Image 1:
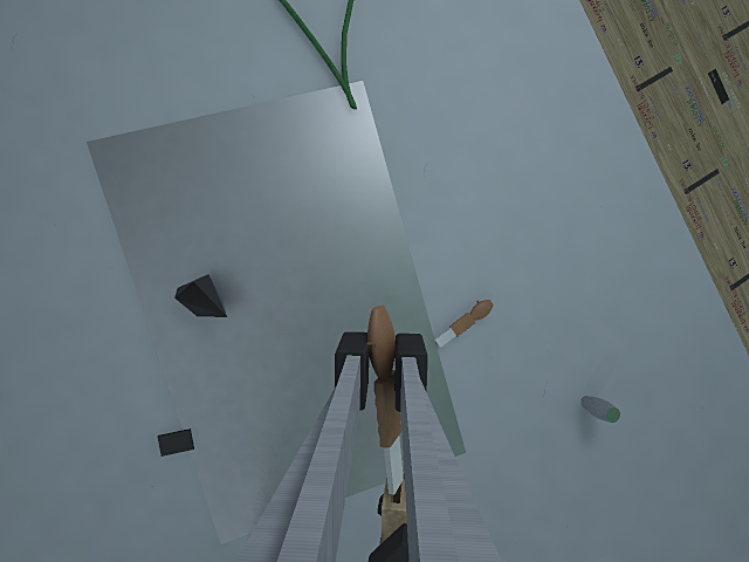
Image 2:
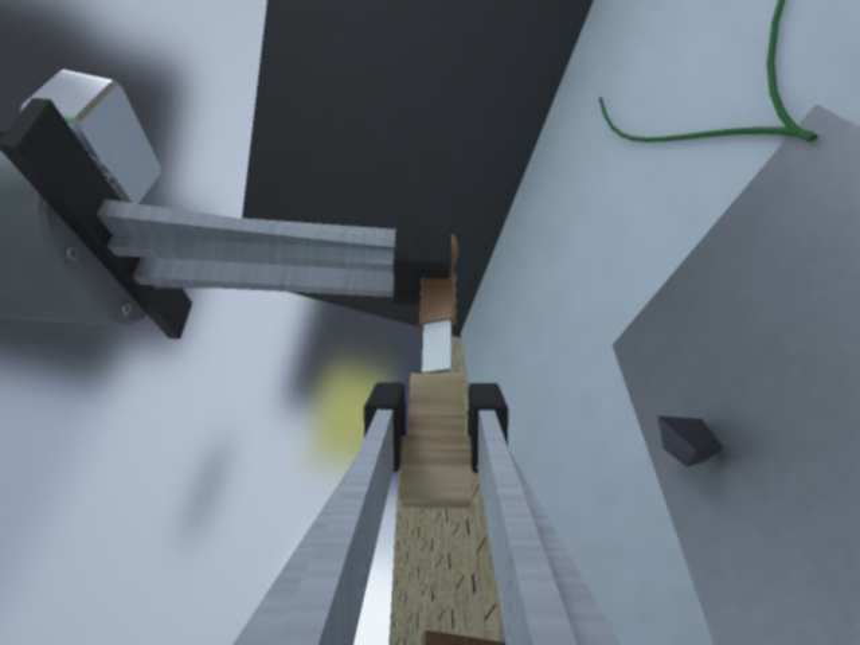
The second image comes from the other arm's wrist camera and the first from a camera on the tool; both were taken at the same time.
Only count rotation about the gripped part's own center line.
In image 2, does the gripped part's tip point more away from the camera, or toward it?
toward

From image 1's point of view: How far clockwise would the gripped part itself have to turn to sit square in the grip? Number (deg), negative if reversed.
-23

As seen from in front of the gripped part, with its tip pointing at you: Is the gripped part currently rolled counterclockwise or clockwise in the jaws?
counterclockwise
